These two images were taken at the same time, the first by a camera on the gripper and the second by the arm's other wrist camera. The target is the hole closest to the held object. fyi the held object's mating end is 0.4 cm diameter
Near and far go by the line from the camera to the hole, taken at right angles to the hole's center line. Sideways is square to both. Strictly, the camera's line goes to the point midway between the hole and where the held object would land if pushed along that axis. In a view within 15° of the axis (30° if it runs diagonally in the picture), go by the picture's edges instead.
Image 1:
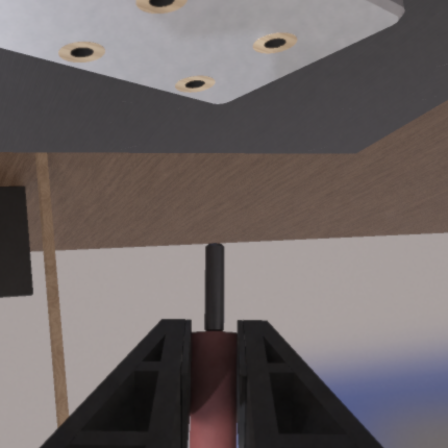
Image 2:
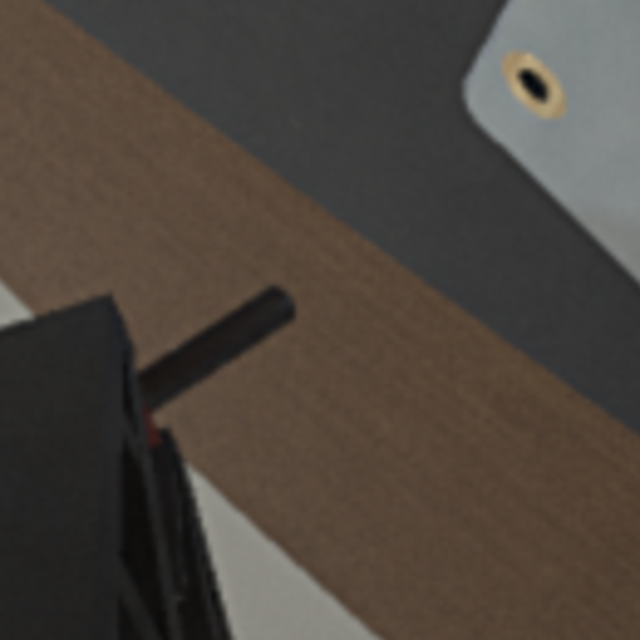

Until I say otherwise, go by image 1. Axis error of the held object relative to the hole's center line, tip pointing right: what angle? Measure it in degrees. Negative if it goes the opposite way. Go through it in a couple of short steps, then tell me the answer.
Tip at [215, 244]
30 mm back along its center line: [213, 393]
If it were straight, that would be at [233, 392]
The difference has a component of 20.1 px left
At about 5.08 px/mm, that's 20.1 / 5.08 = 4.0 mm
Its rear end leans asin(4.0 / 30) = 8° that way, so its tip points right
So: 8
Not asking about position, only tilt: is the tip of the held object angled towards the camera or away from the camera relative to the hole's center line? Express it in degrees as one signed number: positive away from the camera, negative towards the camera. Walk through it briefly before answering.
If it were straight, the held object would be seen about 80° from end-on
It's seen about 80° from end-on
Its rear end leans 80 - 80 = 0°
So: 0
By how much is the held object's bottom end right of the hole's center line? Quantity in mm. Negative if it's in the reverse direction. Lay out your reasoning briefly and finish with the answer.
Tip at [215, 244], hole at [195, 84]
Gap along the axis ≈ 34.7 mm
Pushed straight in, it lands at [195, 85]
Its miss has a component of 0.2 px left
Scale that way ≈ 4.69 px/mm
Offset = 0.2 / 4.69 = 0.0 mm
So: 0.0
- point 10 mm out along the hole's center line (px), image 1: [200, 128]
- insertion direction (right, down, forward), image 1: [-0.12, -0.97, 0.19]
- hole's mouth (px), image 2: [534, 85]
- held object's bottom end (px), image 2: [286, 300]
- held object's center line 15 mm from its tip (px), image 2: [156, 385]
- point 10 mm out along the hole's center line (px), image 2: [470, 144]
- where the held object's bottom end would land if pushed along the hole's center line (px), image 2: [529, 83]
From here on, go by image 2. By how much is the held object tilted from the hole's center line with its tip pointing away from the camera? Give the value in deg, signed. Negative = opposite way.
4
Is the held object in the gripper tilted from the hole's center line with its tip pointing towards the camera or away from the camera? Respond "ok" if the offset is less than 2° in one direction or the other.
away
